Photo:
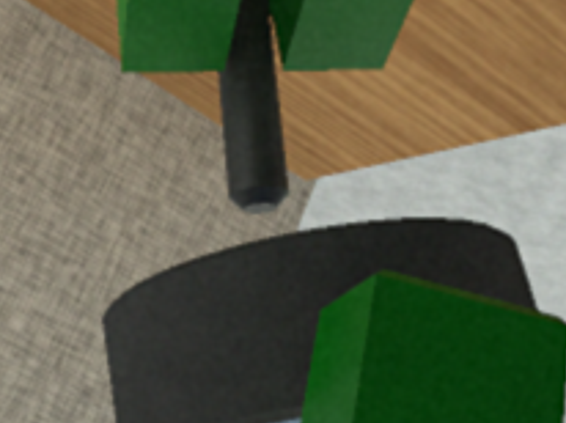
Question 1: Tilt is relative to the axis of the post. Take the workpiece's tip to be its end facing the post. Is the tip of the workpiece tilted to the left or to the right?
The tip is tilted to the left.
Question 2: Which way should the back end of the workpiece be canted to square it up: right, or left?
It should be canted left.
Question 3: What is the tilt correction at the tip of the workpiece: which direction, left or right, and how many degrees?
Right, 6°
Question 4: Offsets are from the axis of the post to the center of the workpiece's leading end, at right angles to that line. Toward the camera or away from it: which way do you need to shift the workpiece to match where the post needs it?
Away
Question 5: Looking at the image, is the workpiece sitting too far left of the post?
No
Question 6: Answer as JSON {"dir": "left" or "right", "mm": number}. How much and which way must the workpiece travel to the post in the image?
{"dir": "left", "mm": 3.9}
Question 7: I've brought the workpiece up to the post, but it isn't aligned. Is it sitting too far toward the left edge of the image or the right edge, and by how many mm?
The right edge, 3.9 mm
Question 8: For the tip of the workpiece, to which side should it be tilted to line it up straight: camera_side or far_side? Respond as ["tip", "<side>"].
["tip", "camera_side"]
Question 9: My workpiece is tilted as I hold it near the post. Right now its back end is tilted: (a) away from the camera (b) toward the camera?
b
